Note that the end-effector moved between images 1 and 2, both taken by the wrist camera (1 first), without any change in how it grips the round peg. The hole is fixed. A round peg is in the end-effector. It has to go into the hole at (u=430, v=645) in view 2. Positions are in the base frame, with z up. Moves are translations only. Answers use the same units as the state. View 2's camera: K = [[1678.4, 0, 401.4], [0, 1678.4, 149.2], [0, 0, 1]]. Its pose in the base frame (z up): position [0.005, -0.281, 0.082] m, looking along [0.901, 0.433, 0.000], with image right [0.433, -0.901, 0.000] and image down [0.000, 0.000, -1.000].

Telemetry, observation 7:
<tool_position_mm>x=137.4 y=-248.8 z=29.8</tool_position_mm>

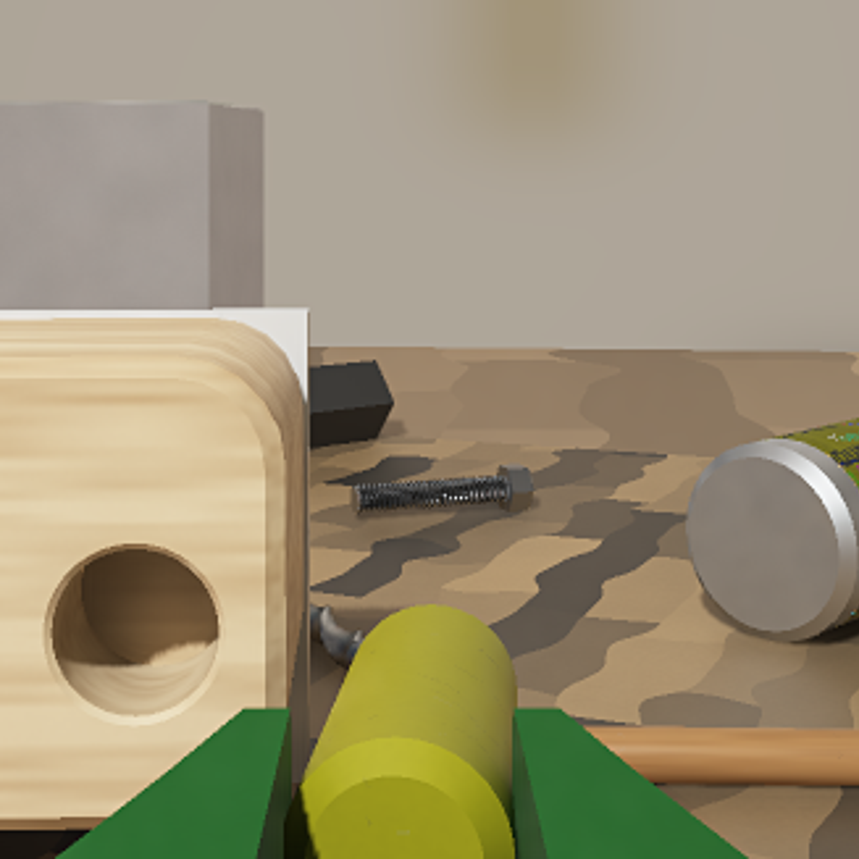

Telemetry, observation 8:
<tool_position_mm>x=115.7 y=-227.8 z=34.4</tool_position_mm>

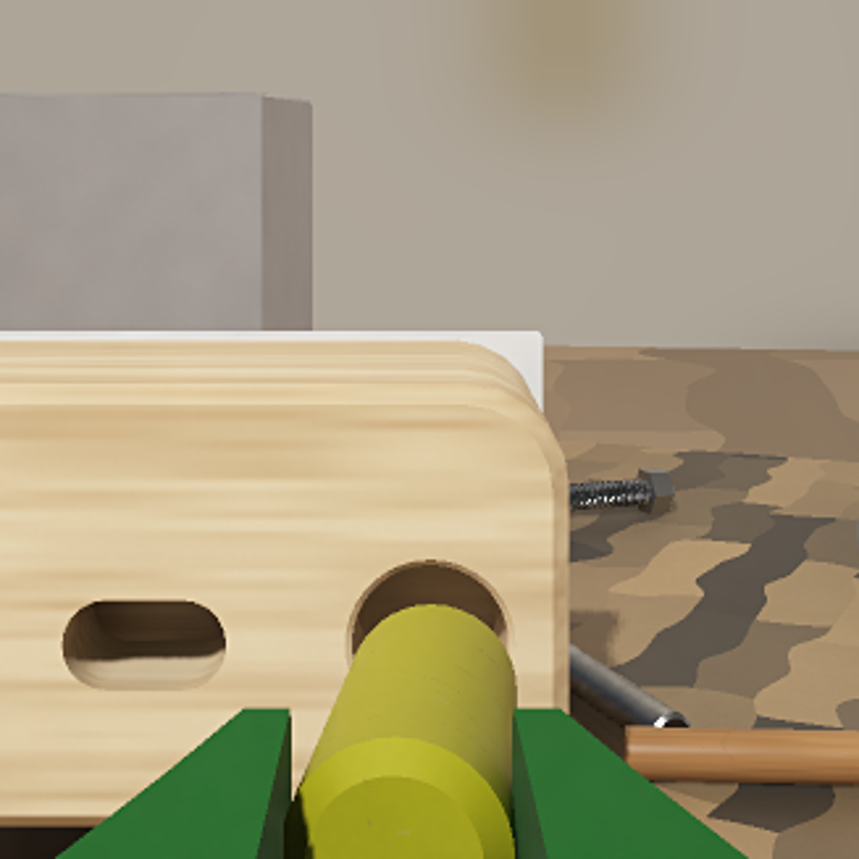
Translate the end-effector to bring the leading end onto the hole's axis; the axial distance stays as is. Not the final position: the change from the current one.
x=0.0 y=0.1 z=0.0
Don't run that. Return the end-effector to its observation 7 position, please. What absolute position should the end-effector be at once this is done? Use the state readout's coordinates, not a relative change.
x=137.4 y=-248.8 z=29.8
